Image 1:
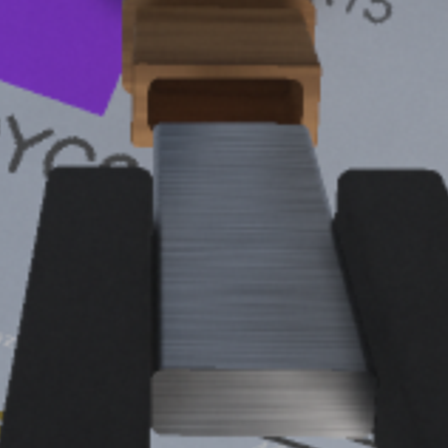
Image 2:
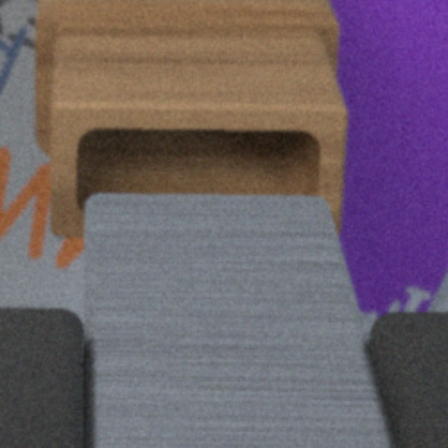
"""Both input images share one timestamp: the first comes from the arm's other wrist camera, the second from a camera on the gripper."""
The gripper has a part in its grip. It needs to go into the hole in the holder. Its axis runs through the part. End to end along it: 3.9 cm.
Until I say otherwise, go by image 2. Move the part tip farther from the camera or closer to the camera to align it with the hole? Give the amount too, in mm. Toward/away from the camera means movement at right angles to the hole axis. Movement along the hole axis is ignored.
farther, 0.2 mm
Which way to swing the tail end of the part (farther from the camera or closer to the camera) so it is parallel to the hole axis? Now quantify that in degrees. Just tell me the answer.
0.0°
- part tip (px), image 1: (230, 148)
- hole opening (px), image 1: (225, 106)
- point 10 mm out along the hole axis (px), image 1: (231, 148)
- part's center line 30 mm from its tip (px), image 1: (253, 326)
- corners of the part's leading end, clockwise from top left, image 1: (153, 122), (309, 124), (307, 174), (152, 172)
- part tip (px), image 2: (206, 233)
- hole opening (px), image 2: (197, 174)
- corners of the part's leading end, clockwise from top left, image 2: (84, 192), (329, 195), (325, 274), (84, 271)
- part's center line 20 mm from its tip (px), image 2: (228, 397)
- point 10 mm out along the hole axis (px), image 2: (206, 238)
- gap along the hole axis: 9.7 mm
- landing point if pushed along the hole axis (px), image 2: (197, 172)
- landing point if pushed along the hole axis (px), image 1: (225, 108)
